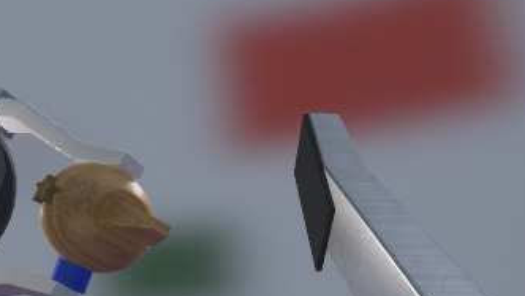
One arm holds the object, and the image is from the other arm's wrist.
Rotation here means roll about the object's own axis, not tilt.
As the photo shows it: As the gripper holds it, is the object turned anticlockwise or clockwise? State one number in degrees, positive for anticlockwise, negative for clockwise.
6

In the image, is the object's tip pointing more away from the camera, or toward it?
toward

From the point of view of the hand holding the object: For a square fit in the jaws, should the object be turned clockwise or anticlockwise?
anticlockwise

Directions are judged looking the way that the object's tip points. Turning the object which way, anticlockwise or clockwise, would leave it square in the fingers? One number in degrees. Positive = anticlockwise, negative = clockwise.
6

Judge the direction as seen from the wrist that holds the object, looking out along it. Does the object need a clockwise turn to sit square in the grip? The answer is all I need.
no
